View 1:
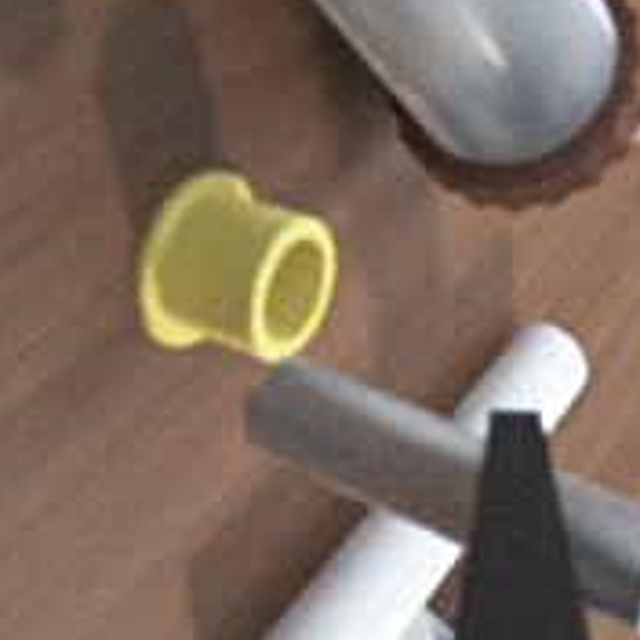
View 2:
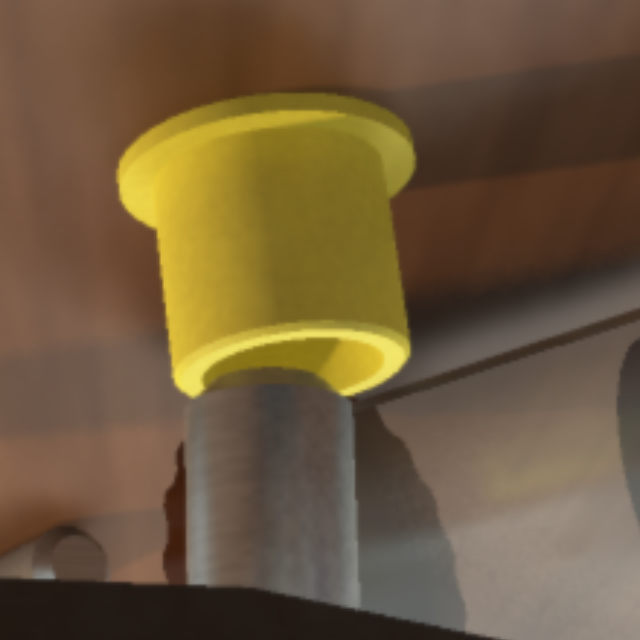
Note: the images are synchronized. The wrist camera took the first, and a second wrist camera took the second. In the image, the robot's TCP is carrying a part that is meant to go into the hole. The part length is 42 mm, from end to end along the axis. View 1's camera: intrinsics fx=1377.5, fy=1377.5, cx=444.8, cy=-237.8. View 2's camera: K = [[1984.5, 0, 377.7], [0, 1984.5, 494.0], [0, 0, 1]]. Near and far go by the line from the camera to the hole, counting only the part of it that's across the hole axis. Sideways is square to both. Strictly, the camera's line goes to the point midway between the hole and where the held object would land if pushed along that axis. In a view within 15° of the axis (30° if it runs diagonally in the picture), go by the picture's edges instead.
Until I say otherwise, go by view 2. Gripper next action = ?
Swing the part's rear end 6 degrees right, pivoting on its leading end. Move the part 0.15 cm right and 1.21 cm to the far side. Then push it straight in.
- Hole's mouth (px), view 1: [295, 289]
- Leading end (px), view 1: [263, 395]
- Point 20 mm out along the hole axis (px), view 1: [458, 346]
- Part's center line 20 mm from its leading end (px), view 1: [443, 478]
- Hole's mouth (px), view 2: [293, 371]
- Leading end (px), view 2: [268, 384]
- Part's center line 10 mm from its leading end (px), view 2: [272, 565]
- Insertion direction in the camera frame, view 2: [-0.13, -0.95, 0.26]
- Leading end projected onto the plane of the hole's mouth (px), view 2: [257, 302]
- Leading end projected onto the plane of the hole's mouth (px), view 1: [224, 380]

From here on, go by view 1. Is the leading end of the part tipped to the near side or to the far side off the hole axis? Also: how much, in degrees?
5 degrees to the near side

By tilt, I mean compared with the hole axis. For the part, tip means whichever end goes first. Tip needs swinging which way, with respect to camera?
Away from the camera.

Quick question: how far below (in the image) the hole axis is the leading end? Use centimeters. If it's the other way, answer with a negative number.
1.03

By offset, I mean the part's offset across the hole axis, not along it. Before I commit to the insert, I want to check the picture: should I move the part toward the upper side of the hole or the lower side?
Move it toward the upper side in the picture.
